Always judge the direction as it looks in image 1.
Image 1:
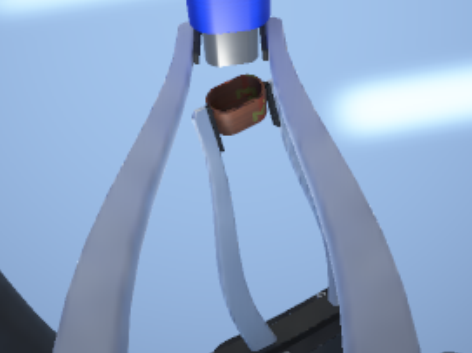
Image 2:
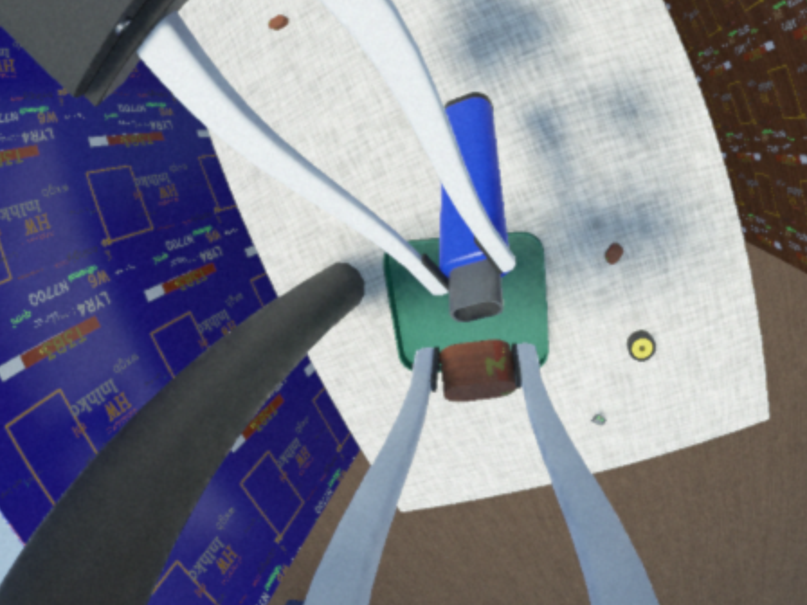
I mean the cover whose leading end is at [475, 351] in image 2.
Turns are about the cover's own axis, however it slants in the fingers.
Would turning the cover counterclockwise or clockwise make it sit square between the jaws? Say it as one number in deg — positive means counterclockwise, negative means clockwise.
0
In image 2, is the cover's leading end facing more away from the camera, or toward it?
Away
